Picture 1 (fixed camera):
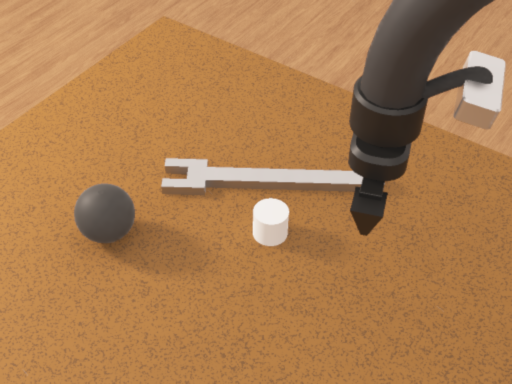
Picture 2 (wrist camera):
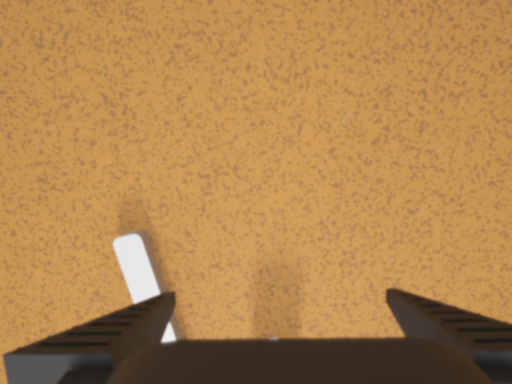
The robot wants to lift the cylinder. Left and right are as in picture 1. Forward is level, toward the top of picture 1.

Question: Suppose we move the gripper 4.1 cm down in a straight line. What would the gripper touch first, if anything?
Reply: Nothing
